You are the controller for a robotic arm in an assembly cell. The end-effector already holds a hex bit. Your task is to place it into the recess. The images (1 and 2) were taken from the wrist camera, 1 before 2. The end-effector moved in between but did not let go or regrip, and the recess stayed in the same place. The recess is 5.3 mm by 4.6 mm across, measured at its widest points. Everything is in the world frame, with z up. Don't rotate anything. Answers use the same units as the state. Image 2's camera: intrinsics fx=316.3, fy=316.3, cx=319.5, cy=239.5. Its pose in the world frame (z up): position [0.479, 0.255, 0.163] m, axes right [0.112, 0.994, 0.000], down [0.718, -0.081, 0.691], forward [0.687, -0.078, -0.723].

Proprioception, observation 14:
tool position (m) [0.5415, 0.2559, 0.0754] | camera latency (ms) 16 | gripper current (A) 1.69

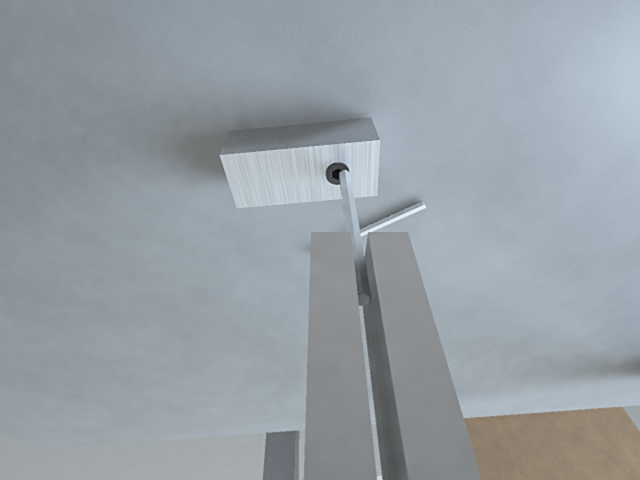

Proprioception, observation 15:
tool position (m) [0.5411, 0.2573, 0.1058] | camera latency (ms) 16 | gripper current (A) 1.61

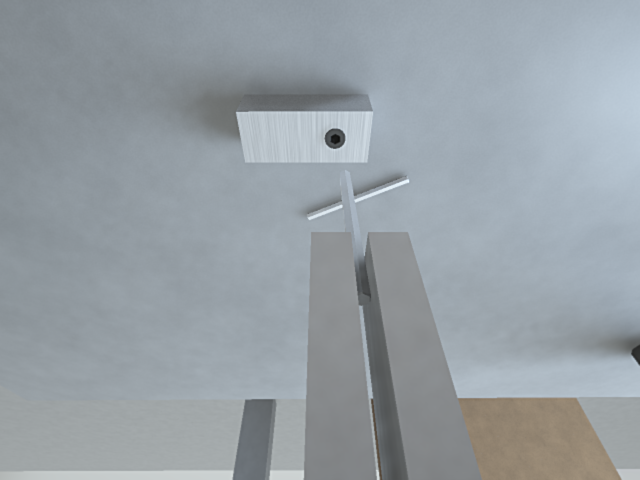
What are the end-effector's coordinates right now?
[0.5411, 0.2573, 0.1058]
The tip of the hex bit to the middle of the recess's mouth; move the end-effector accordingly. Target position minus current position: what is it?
[0.0007, -0.0027, -0.0326]
